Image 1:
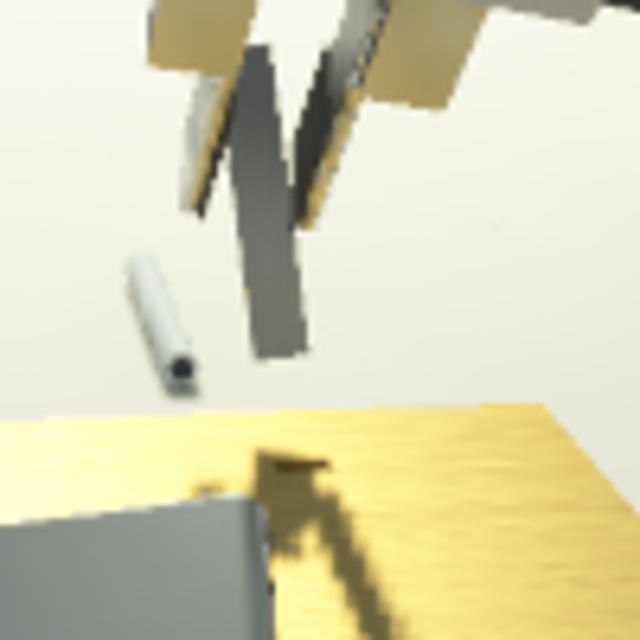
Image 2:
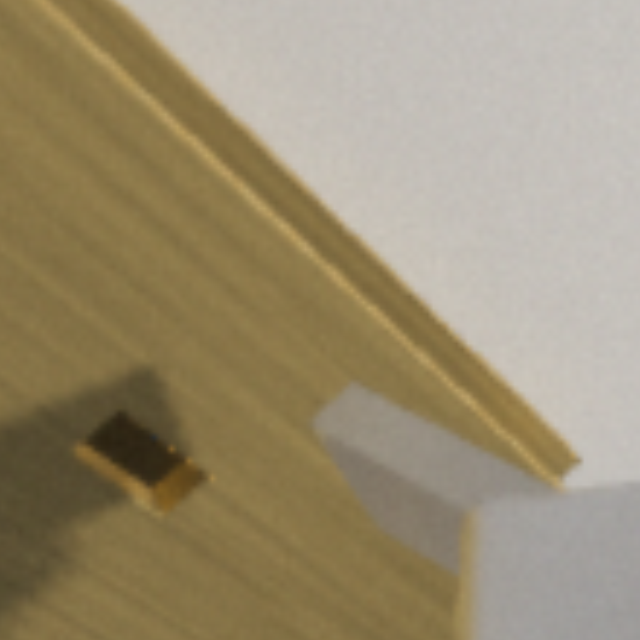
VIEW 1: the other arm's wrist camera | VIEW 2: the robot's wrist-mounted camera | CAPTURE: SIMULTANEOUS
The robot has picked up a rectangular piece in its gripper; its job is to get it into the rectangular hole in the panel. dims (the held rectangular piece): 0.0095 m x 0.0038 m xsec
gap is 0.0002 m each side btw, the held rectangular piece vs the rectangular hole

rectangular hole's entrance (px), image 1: [303, 464]
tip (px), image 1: [281, 356]
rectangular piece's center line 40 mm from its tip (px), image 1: [251, 123]
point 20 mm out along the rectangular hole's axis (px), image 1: [321, 359]
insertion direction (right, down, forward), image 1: [-0.10, 0.80, 0.59]
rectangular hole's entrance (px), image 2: [143, 466]
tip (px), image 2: [366, 456]
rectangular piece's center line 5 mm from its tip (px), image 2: [411, 482]
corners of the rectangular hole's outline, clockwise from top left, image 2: [72, 453], [119, 412], [210, 478], [164, 517]
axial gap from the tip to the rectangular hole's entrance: 0.0134 m
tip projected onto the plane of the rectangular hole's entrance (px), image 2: [284, 326]
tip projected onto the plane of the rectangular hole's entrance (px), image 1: [270, 424]
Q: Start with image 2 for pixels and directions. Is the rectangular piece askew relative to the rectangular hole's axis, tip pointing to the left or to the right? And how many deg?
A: left, 16.8°
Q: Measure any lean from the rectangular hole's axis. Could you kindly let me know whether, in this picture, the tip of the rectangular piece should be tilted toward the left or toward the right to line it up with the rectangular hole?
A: The tip should be tilted toward the right.
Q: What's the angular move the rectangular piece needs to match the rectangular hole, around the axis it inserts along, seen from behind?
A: 13.8 degrees counterclockwise
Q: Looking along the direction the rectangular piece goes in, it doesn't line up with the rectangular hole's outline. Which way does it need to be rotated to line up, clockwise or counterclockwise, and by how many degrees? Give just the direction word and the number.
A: counterclockwise 13.8
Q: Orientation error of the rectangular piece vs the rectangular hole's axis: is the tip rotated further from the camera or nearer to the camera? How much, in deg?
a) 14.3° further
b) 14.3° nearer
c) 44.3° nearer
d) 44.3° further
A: a
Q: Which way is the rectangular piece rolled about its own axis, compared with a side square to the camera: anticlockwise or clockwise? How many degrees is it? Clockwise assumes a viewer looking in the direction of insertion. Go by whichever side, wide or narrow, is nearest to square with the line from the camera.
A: clockwise, 22.5°
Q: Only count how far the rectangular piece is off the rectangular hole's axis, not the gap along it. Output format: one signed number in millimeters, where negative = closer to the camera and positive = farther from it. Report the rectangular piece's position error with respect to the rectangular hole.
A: -5.0
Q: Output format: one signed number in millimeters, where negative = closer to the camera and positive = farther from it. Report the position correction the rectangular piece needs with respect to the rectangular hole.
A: 5.0
